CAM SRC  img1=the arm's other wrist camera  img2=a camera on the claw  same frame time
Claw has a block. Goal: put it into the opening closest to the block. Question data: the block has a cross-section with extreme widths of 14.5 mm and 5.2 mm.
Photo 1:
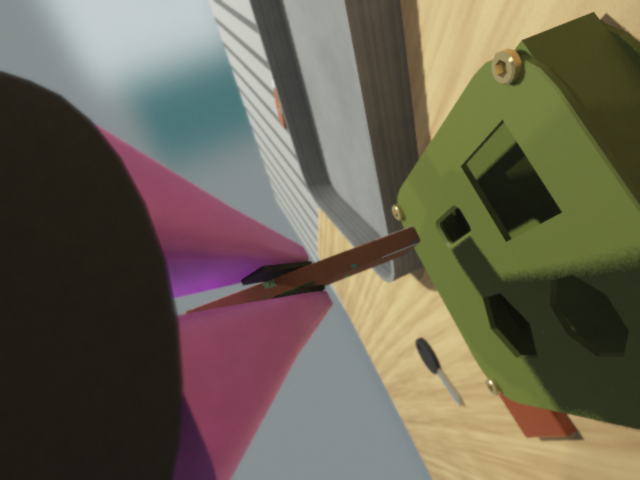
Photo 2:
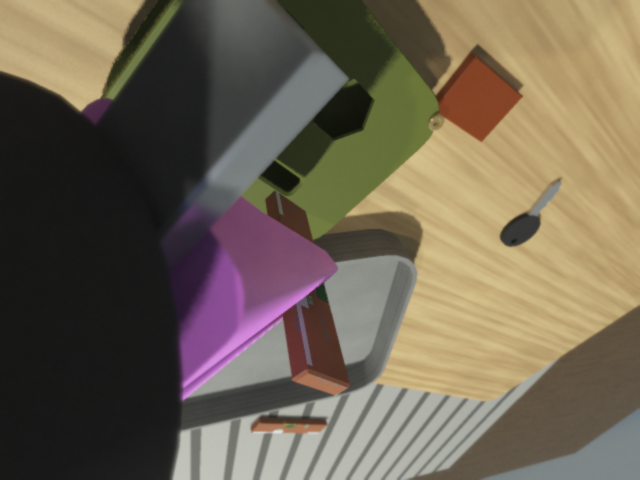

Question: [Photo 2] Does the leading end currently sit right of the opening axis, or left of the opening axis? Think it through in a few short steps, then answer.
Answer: Leading end at (285,204), opening at (279,176)
Gap along the axis ≈ 12.8 mm
Pushed straight in, it lands at (278,182)
Its miss has a component of 2.9 px left
Scale that way ≈ 2.86 px/mm
Offset = 2.9 / 2.86 = 1.0 mm
=> left

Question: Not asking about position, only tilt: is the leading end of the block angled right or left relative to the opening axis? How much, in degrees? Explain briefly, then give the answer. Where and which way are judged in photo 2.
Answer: Leading end at (285,204)
50 mm back along its center line: (311,330)
If it were straight, that would be at (328,328)
The difference has a component of 16.5 px left
At about 4.07 px/mm, that's 16.5 / 4.07 = 4.1 mm
Its back end leans asin(4.1 / 50) = 5° that way, so its leading end points right
=> right, 5°

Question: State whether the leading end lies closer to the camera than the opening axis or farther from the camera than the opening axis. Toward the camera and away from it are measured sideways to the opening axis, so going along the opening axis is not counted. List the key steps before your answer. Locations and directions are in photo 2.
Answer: Photo 2: leading end at (285,204), opening at (279,176)
Photo 1: leading end at (409,240), opening at (452,227)
Let g be the gap along the axis, d the offset away from photo 2's camera, and s the offset to the right in photo 2
s ≈ -1.0 mm
In photo 2 it looks 9.3 mm out along the axis: 0.59 g + 0.81 d = 9.3
In photo 1 it looks 12.1 mm out along the axis: 0.9 g + 0.4 d + 0.19 s = 12.1
Solving: g = 12.6 mm, d = 2.3 mm
=> farther

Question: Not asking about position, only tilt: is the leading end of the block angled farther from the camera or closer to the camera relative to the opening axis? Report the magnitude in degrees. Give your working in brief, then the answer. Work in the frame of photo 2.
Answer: Leading end at (285,204)
50 mm back along its center line: (311,330)
If it were straight, that would be at (328,328)
The difference has a component of 2.8 px closer to the camera
At about 2.23 px/mm, that's 2.8 / 2.23 = 1.3 mm
Its back end leans asin(1.3 / 50) = 1° that way, so its leading end points farther from the camera
=> farther, 1°

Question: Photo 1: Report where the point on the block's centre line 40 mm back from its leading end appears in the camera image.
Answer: (280,290)

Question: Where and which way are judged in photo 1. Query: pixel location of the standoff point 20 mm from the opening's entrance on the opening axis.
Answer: (392,255)

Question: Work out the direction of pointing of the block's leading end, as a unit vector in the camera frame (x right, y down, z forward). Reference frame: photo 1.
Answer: [0.92, -0.33, 0.22]

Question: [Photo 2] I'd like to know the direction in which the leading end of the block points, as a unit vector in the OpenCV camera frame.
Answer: [-0.19, -0.68, 0.71]

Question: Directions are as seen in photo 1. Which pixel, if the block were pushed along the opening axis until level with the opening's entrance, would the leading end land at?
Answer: (447,223)
